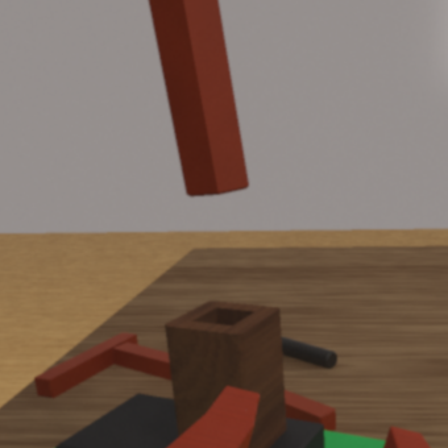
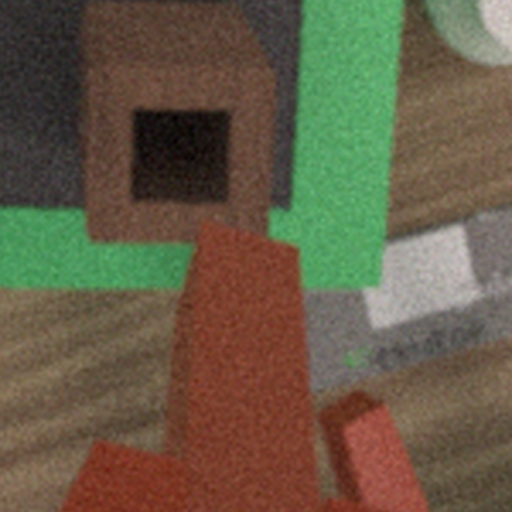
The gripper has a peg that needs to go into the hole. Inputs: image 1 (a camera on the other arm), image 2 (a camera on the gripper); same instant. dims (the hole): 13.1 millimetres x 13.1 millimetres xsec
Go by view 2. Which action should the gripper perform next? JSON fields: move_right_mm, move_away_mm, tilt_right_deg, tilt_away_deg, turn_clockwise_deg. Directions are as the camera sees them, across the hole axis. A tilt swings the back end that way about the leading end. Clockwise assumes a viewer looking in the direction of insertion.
{"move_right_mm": -2.6, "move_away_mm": -4.5, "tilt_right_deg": 6, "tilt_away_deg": 2, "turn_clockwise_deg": -13}
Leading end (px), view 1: [218, 192]
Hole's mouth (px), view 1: [224, 316]
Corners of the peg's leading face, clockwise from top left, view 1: [190, 196], [218, 190], [246, 188], [218, 194]
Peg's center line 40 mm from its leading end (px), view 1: [188, 24]
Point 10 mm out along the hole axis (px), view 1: [221, 282]
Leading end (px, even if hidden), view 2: [236, 276]
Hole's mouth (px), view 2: [180, 156]
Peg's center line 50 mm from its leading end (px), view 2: [234, 474]
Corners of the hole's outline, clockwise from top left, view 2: [132, 108], [232, 109], [227, 204], [129, 203]
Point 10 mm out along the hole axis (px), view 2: [186, 179]
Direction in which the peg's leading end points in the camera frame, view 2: [-0.02, -0.36, 0.93]
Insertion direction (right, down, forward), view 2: [-0.14, -0.36, 0.92]
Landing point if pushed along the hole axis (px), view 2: [208, 182]
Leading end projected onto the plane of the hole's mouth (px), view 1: [229, 321]

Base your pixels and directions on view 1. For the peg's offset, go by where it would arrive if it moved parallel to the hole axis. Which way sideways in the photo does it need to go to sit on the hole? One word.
left

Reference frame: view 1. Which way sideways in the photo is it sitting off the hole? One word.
right
